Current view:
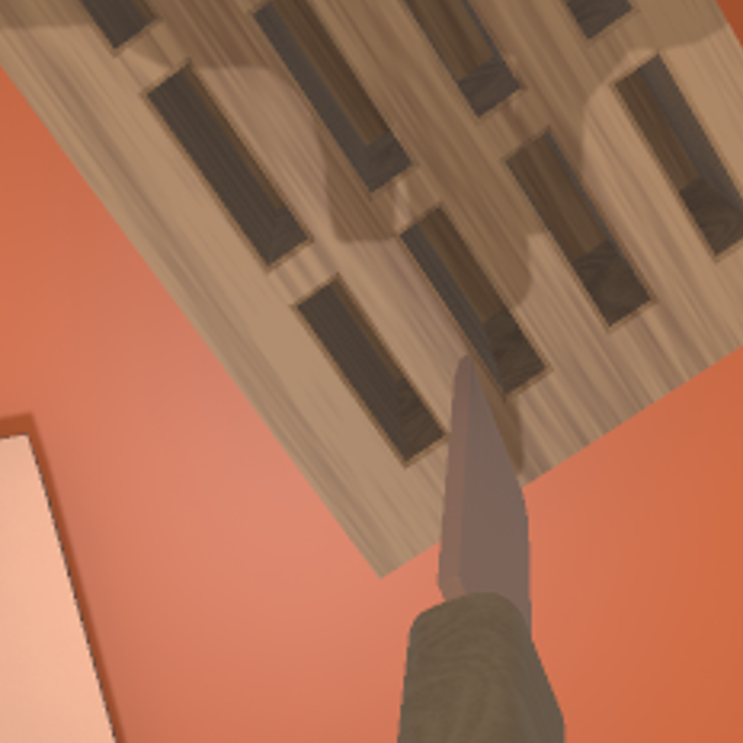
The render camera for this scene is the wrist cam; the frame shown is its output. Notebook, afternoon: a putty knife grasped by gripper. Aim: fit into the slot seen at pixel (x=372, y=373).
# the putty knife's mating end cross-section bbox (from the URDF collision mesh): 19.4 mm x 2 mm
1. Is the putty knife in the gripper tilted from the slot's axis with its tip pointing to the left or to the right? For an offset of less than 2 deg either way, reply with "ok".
right

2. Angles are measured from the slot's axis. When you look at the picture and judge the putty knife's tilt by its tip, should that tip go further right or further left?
The tip should go further left.

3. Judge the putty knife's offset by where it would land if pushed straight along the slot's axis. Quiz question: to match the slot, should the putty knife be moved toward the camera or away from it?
Toward it

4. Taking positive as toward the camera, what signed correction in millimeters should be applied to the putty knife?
+8 mm

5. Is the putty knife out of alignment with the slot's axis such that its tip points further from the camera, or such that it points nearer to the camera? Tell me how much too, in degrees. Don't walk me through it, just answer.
2 deg nearer

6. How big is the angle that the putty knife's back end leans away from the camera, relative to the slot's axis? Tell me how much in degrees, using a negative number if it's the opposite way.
2

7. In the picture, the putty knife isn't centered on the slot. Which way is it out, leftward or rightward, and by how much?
Rightward, 13 mm

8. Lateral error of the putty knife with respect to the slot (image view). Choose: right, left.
Right

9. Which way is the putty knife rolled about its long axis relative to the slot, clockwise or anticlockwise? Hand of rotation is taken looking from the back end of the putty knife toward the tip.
clockwise

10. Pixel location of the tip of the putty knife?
(492, 426)

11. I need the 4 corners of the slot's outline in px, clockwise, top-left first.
(296, 307), (336, 279), (445, 437), (406, 463)

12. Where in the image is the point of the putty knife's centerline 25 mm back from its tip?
(490, 507)

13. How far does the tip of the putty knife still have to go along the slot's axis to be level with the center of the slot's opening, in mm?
Hard to tell from nearly end-on: about 0 to 16 mm. A side view would help.

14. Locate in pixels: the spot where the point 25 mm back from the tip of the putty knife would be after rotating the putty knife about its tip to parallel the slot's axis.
(511, 494)

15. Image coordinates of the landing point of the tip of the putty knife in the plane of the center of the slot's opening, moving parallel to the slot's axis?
(489, 417)
